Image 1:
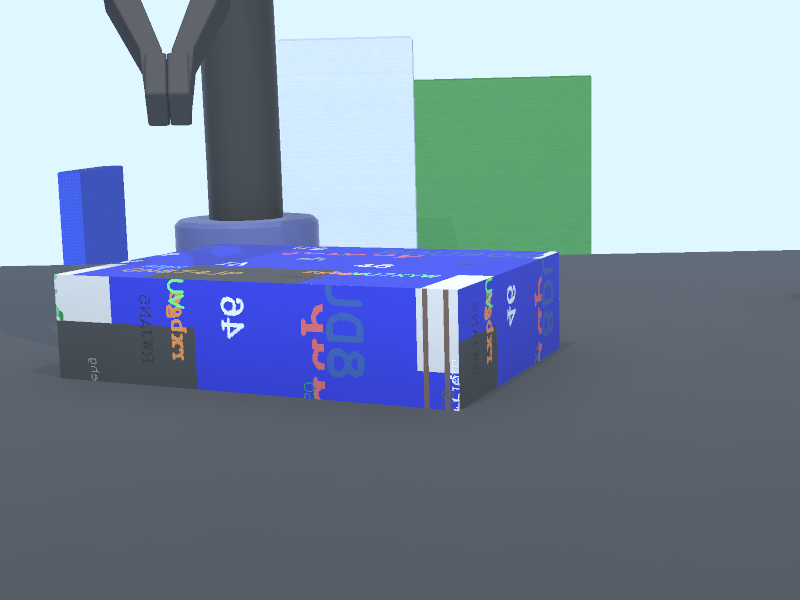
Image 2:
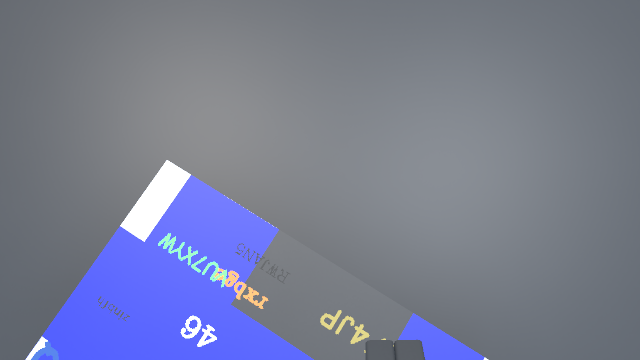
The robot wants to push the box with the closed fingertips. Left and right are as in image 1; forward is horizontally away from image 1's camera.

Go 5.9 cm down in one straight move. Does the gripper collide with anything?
Yes.
